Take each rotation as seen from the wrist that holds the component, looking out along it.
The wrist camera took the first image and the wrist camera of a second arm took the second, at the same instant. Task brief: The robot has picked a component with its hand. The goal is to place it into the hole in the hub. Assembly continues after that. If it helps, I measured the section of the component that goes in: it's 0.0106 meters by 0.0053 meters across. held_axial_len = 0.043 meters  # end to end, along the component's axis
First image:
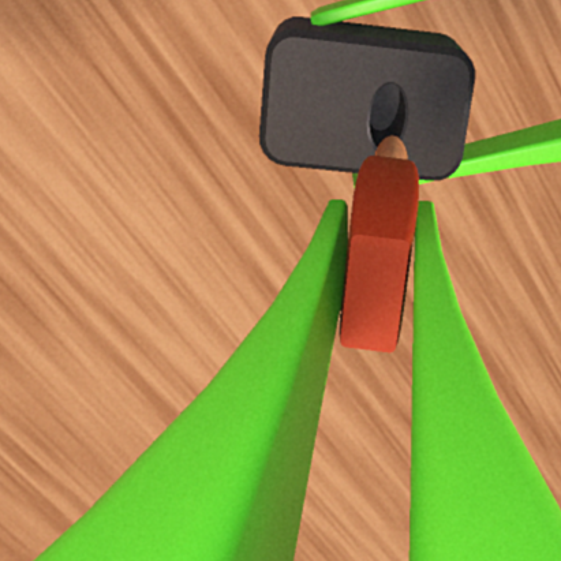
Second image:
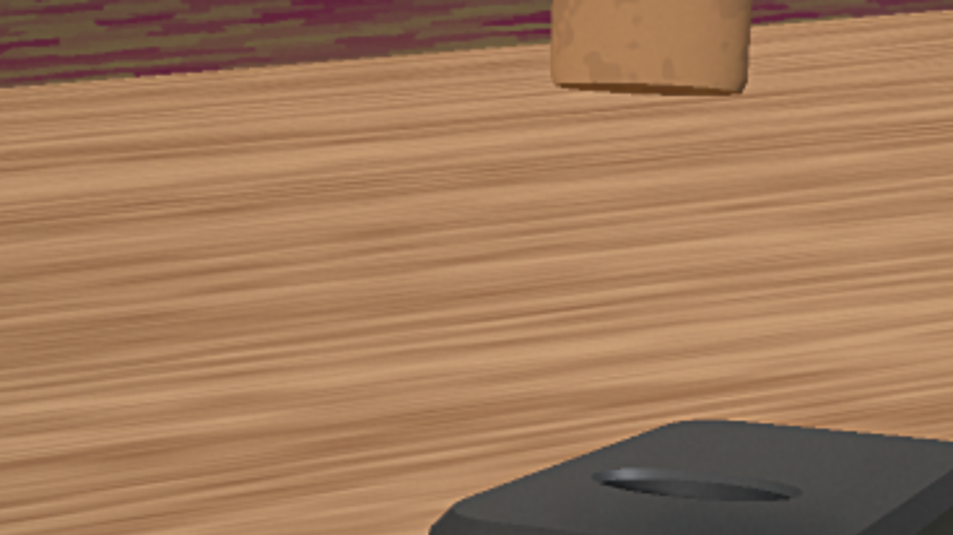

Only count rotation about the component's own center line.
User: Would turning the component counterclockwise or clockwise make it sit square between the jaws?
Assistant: counterclockwise
